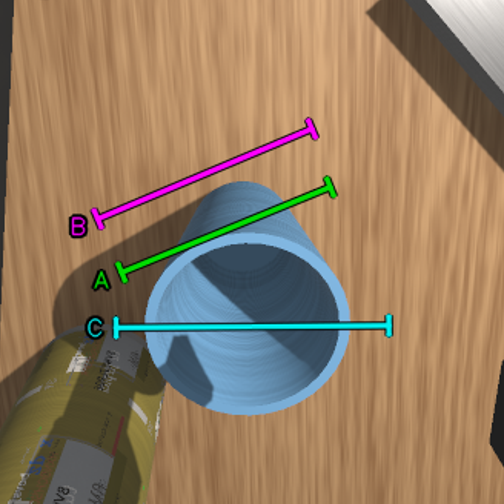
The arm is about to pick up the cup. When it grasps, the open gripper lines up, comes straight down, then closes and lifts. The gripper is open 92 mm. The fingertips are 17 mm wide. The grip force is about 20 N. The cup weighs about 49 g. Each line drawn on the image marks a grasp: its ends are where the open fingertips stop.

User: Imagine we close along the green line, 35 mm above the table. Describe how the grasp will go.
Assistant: It's held firmly, and lifts cleanly.
